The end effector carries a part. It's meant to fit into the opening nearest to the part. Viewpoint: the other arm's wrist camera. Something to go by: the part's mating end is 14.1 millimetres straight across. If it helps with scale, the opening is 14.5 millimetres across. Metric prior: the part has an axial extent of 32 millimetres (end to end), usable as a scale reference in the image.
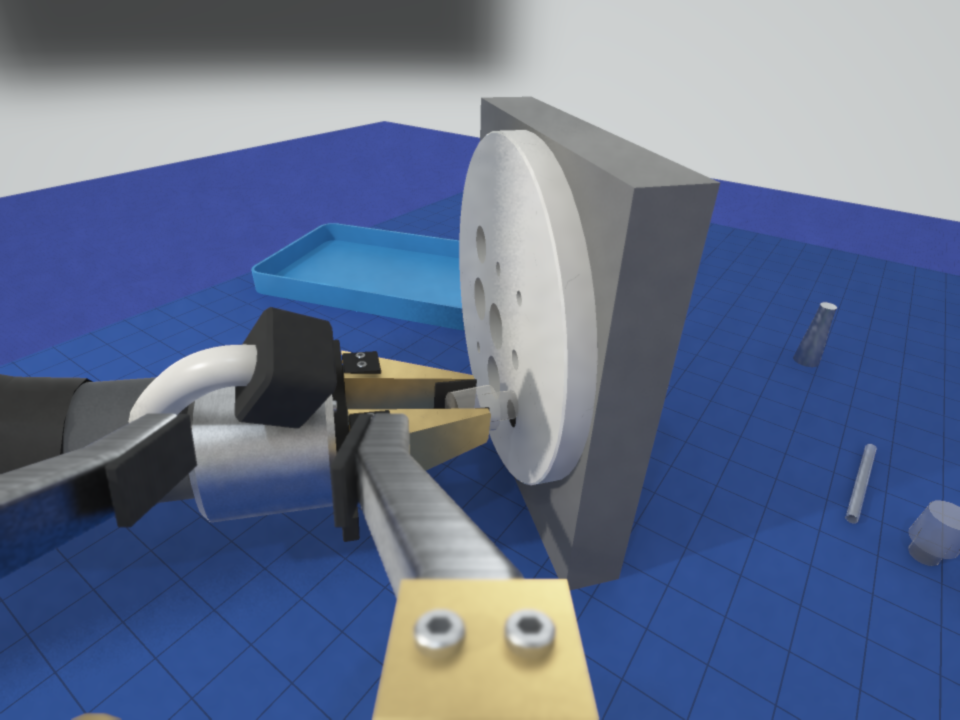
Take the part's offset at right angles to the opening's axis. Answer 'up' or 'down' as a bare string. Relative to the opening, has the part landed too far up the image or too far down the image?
up
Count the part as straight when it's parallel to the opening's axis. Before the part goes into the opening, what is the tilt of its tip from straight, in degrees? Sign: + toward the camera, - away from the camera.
-10°
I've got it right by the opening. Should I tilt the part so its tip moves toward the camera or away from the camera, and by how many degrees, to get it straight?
Tip toward the camera, 10°
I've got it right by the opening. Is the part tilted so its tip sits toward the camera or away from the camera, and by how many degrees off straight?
Tip away from the camera, 10°
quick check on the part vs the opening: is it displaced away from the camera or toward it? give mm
toward the camera, 8.7 mm
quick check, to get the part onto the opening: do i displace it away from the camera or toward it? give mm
away from the camera, 8.7 mm
